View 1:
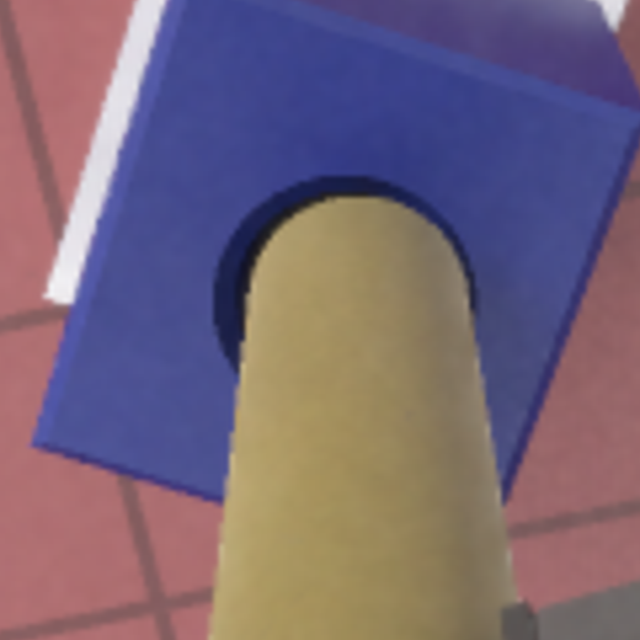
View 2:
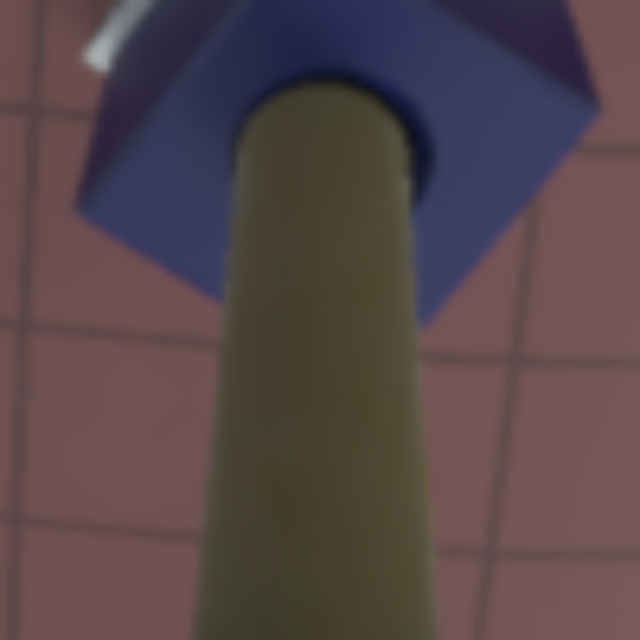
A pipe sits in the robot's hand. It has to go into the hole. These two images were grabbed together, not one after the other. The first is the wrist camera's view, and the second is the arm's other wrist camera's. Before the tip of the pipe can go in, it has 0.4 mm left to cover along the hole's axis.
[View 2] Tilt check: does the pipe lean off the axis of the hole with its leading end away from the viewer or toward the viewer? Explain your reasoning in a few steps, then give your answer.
Leading end at [322, 159]
50 mm back along its center line: [317, 470]
If it were straight, that would be at [322, 450]
The difference has a component of 20.8 px away from the viewer
At about 11.97 px/mm, that's 20.8 / 11.97 = 1.7 mm
Its rear end leans asin(1.7 / 50) = 2° that way, so its leading end points toward the viewer
=> Toward
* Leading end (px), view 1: [358, 302]
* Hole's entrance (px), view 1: [344, 303]
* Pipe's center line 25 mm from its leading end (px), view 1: [361, 411]
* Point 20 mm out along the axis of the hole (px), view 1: [346, 399]
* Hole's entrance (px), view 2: [332, 158]
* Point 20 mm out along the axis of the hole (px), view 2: [334, 257]
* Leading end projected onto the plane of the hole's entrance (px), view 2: [322, 157]
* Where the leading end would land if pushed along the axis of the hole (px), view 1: [358, 301]

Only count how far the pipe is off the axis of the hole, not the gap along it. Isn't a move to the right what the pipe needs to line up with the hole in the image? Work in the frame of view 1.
No

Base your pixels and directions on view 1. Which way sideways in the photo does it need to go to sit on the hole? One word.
left
